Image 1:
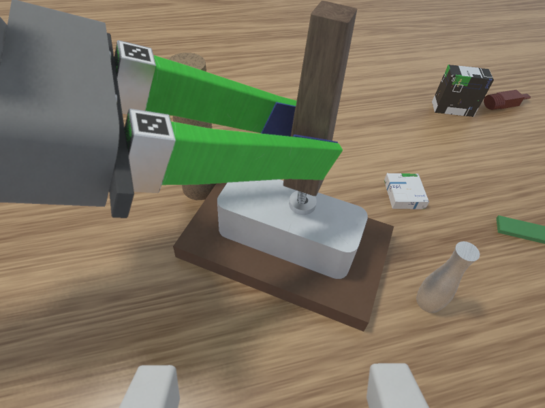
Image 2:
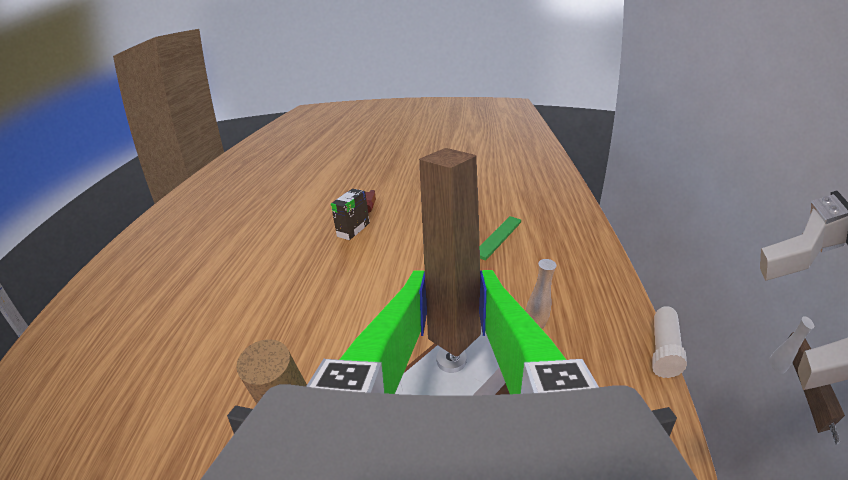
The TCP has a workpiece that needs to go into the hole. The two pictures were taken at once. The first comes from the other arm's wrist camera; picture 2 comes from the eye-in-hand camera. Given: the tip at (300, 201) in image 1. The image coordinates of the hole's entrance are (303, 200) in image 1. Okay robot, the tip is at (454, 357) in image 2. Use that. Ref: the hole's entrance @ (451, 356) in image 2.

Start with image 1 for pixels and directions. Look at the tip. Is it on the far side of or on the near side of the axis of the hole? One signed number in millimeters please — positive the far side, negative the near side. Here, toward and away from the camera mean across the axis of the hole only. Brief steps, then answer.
Image 1: tip at (300, 201), hole at (303, 200)
Image 2: tip at (454, 357), hole at (451, 356)
Let g be the gap along the axis, d the offset away from image 1's camera, and s the offset to the right in image 1
s ≈ -1.4 mm
In image 1 it looks -1.0 mm out along the axis: 0.66 g + 0.75 d = -1.0
In image 2 it looks 2.1 mm across the axis (right is positive): -0.88 d + 0.48 s = 2.1
Solving: g = 2.1 mm, d = -3.2 mm
So: -3.2
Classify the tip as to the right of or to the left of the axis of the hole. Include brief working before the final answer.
Tip at (300, 201), hole at (303, 200)
Gap along the axis ≈ 2.0 mm
Pushed straight in, it lands at (300, 202)
Its miss has a component of 2.0 px left
Scale that way ≈ 1.44 px/mm
Offset = 2.0 / 1.44 = 1.4 mm
So: Left
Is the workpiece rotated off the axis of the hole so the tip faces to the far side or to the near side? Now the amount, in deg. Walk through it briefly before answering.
If it were straight, the workpiece would be seen about 41° from end-on
It's seen about 43° from end-on
Its rear end leans 43 - 41 = 2° to the far side, so its tip points to the near side
So: 2 deg to the near side
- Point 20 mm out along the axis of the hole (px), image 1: (306, 180)
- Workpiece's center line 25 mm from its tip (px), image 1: (305, 175)
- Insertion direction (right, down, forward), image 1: [-0.06, 0.64, 0.76]
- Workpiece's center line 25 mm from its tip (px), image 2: (454, 331)
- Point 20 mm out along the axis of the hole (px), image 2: (451, 335)
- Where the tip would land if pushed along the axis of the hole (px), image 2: (454, 359)
